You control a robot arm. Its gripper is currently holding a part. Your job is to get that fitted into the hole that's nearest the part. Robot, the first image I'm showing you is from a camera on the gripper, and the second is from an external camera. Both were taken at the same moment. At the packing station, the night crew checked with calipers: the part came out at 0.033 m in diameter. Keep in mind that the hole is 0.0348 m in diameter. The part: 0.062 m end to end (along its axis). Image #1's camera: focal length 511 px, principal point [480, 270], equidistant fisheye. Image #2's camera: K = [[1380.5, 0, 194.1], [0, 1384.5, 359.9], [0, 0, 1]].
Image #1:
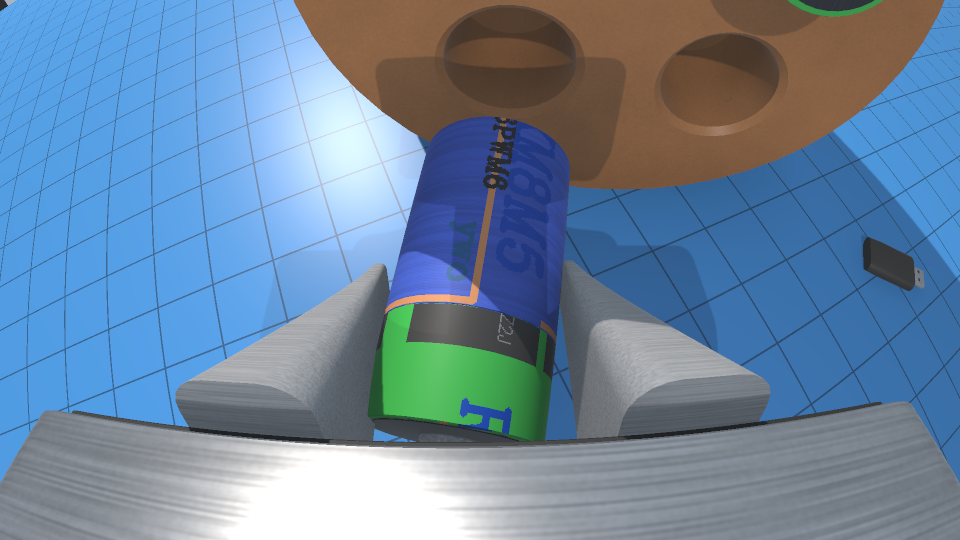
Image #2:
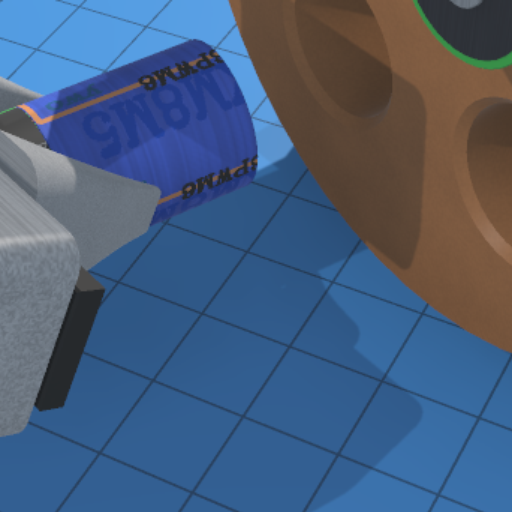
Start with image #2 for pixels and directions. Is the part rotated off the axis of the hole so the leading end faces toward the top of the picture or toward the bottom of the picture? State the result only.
down
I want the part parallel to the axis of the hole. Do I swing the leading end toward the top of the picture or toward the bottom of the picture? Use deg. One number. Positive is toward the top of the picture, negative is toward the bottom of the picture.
3.0
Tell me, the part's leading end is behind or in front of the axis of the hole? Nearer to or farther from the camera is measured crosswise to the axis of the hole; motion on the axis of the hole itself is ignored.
behind
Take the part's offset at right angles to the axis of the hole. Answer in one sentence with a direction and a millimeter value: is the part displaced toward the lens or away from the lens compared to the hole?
It is displaced 4.3 mm away from the lens.
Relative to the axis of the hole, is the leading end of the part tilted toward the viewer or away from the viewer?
toward
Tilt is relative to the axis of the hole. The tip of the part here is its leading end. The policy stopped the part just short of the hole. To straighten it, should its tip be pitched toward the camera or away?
Its tip should be pitched away from the camera.
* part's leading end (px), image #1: [497, 166]
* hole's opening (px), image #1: [509, 66]
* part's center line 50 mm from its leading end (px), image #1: [461, 381]
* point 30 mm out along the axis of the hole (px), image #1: [505, 153]
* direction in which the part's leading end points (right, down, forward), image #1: [0.15, -0.88, 0.45]
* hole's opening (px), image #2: [335, 46]
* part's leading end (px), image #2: [219, 113]
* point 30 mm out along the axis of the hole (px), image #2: [222, 99]
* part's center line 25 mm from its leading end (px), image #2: [116, 154]
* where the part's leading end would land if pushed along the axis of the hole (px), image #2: [330, 60]
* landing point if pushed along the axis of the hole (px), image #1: [503, 79]
